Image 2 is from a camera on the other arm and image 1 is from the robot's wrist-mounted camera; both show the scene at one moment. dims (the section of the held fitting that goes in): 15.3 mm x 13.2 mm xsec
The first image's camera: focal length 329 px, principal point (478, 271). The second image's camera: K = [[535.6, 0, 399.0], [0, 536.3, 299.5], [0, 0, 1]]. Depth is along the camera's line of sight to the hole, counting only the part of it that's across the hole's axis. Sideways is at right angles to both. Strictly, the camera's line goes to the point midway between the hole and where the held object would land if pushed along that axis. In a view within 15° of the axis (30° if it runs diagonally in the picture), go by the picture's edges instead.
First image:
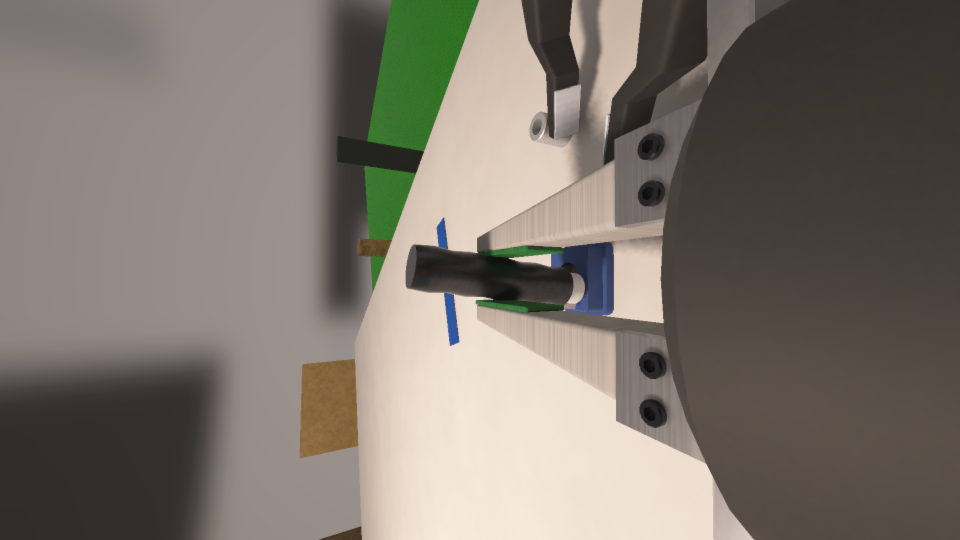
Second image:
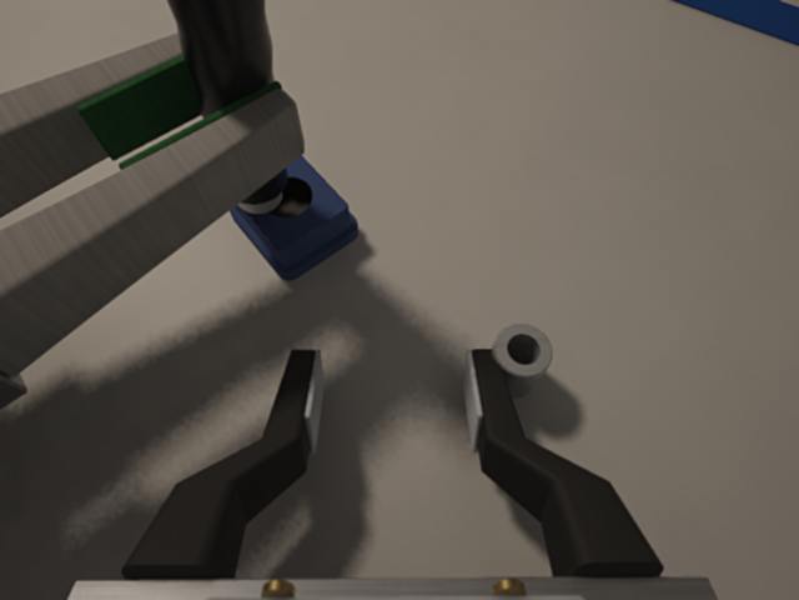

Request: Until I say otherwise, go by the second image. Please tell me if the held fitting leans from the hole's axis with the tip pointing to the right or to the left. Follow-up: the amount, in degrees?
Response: Left, 5°

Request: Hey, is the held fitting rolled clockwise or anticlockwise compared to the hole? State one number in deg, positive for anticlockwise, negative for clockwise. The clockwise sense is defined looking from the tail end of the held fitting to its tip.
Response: 0

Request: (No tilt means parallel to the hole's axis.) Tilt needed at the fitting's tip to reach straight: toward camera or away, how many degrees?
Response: Toward, 6°
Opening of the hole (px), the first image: (567, 278)
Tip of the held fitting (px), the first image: (574, 288)
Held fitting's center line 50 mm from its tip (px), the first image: (466, 274)
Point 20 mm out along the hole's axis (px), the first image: (530, 278)
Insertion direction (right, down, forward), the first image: [0.90, 0.01, 0.44]
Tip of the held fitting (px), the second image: (258, 194)
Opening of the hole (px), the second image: (287, 196)
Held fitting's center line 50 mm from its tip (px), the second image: (227, 45)
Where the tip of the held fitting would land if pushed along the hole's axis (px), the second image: (259, 197)
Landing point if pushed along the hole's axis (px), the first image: (577, 288)

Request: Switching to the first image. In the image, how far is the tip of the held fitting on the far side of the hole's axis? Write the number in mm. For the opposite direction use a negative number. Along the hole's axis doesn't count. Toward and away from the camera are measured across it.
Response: -6

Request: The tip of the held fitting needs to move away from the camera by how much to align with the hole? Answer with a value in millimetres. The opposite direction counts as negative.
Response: 6
